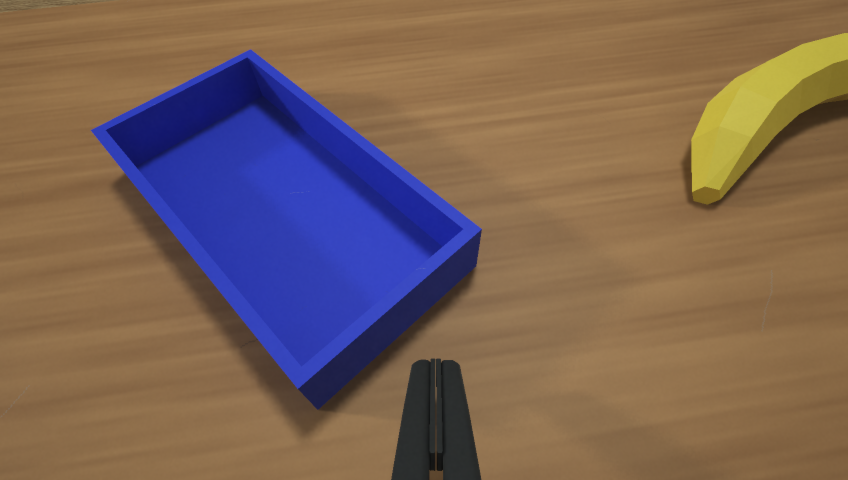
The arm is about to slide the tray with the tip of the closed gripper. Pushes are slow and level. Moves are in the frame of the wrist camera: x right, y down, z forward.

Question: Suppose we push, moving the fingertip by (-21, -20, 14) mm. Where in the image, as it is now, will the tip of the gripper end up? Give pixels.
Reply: (364, 287)

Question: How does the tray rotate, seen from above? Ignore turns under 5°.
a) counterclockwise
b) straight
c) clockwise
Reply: b
